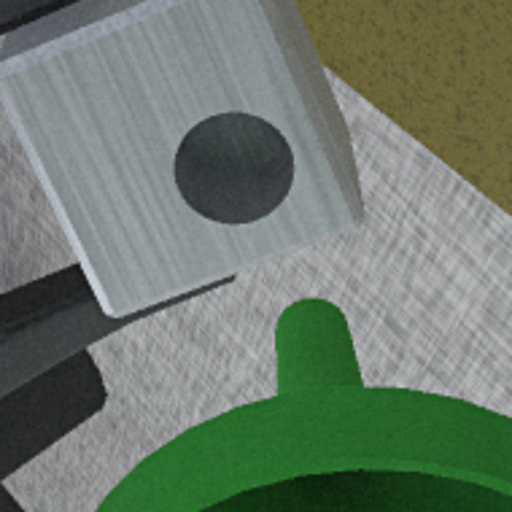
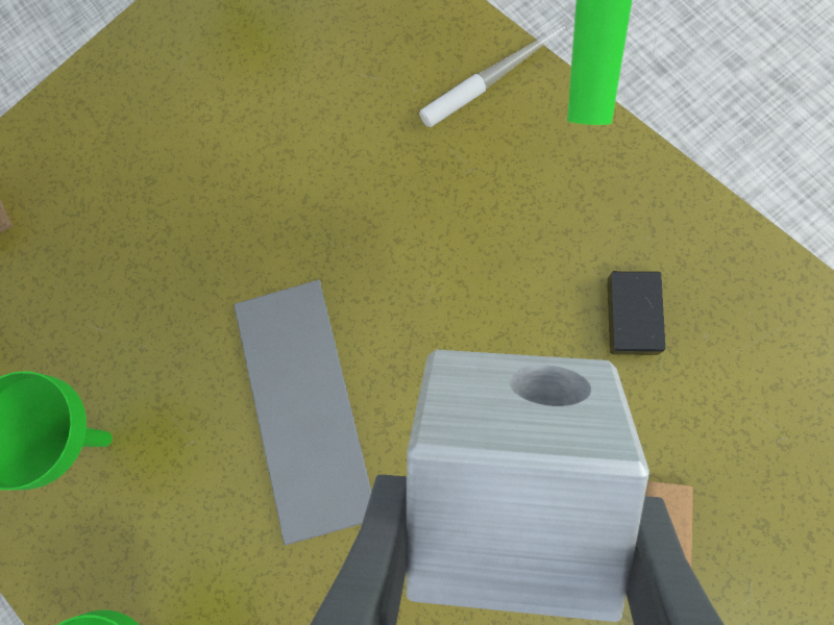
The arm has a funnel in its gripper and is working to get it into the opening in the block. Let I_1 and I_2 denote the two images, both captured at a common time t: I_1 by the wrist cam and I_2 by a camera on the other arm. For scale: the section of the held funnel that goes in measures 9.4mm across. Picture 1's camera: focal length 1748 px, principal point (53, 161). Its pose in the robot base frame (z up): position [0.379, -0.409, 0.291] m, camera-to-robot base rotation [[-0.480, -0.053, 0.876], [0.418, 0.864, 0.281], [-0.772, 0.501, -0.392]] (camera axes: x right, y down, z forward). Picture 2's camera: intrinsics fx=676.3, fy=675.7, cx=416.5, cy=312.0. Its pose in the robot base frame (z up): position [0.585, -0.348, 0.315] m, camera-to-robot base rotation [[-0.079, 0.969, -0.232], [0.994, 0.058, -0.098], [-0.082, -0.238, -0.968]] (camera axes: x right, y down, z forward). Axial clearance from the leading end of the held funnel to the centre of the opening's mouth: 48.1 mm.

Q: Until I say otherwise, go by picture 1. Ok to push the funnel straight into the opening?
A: No. Shift the funnel 8 mm left. Then slide it straight in.
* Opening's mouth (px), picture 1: (233, 169)
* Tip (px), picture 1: (312, 330)
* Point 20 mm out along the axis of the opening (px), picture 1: (234, 228)
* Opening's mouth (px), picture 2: (549, 384)
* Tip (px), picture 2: (589, 121)
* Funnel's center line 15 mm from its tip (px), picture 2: (600, 27)
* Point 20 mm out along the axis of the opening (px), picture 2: (559, 288)
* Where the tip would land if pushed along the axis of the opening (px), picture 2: (561, 366)
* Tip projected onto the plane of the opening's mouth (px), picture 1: (295, 167)
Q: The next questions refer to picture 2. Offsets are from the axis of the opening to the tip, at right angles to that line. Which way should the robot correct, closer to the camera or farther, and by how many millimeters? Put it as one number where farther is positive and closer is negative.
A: -8 mm
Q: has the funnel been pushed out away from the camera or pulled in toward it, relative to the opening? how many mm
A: pushed out away from the camera, 8 mm
